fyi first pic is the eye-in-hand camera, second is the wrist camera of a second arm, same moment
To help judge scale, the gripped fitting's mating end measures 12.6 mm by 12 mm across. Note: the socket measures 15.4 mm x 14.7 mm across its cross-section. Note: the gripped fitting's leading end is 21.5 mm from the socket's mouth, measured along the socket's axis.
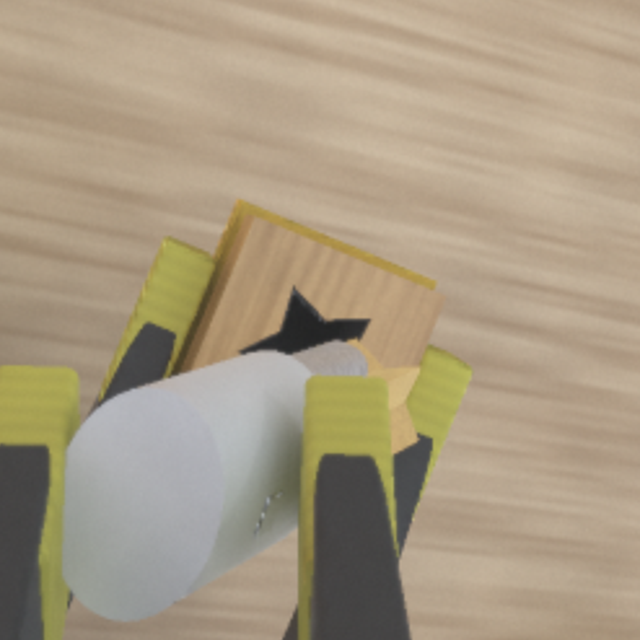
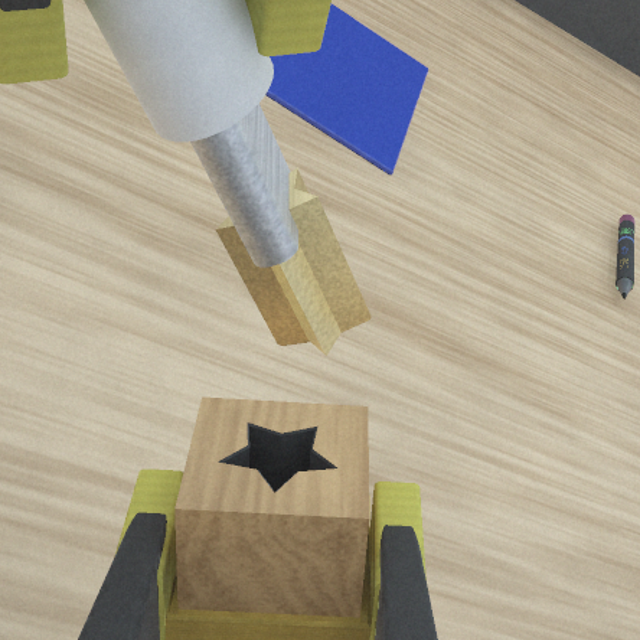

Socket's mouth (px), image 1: (310, 357)
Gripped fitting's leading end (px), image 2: (325, 323)
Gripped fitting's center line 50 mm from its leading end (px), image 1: (184, 482)
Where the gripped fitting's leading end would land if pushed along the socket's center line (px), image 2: (317, 457)
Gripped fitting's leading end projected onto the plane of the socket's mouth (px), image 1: (349, 377)
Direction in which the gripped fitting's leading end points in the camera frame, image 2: [0.32, 0.70, 0.64]
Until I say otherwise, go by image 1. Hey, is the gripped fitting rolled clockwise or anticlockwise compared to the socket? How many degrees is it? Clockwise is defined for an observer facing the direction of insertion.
Anticlockwise, 2 degrees
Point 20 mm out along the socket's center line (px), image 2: (283, 328)
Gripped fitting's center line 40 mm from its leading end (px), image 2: (190, 47)
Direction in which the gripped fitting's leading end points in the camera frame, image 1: [0.34, 0.01, 0.94]
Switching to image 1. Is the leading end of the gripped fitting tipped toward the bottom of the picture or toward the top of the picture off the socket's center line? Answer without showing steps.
Up
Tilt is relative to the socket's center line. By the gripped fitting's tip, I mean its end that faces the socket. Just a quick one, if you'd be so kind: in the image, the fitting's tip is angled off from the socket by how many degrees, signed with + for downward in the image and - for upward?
-2°
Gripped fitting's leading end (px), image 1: (373, 398)
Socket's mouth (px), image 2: (279, 453)
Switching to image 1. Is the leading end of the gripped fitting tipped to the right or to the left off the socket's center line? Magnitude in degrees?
Right, 26 degrees
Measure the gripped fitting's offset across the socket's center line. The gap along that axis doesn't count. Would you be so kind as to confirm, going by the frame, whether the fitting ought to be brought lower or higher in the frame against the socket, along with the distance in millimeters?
Higher, 2.4 mm
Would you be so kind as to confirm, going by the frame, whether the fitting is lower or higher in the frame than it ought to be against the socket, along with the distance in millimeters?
Lower, 2.4 mm
